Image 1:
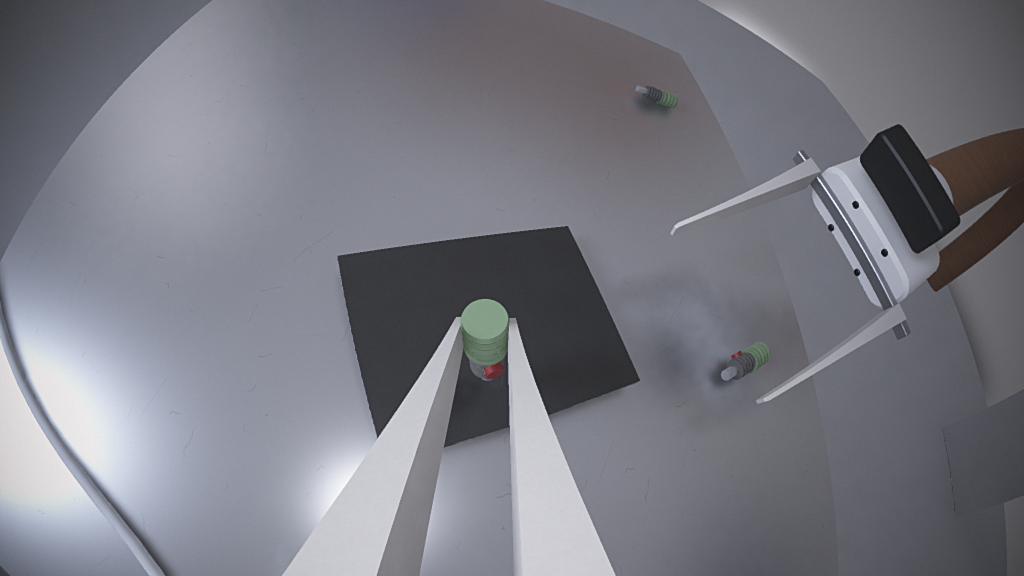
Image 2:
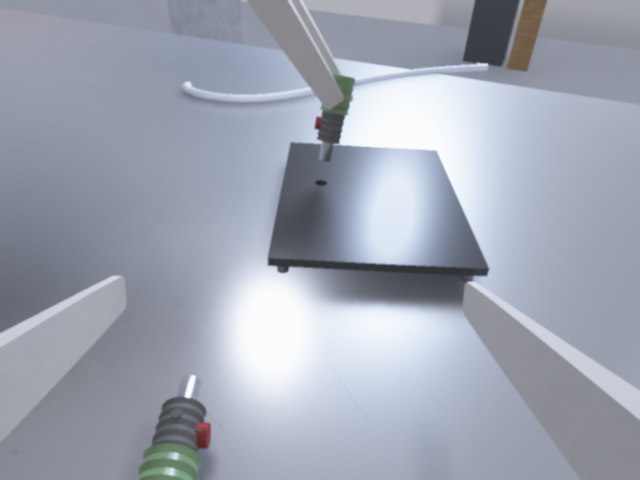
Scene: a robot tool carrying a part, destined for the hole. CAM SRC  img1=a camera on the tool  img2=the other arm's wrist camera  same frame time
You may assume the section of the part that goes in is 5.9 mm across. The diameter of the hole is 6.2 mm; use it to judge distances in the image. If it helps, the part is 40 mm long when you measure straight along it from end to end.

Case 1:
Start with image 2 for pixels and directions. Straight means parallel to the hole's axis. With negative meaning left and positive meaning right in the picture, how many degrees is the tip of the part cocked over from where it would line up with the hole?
-9°
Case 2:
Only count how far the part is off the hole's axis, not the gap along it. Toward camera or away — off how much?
5.8 mm away from the camera.
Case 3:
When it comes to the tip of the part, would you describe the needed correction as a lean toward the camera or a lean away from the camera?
Away
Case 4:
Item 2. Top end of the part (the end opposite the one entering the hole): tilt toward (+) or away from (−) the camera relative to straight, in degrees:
-14°
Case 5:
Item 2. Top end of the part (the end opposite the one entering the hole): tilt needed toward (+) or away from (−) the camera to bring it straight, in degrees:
14°
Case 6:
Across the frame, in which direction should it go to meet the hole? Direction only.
left
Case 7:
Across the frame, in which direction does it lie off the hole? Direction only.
right
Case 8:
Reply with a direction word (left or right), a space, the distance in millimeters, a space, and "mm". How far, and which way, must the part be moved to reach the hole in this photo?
left 1.0 mm
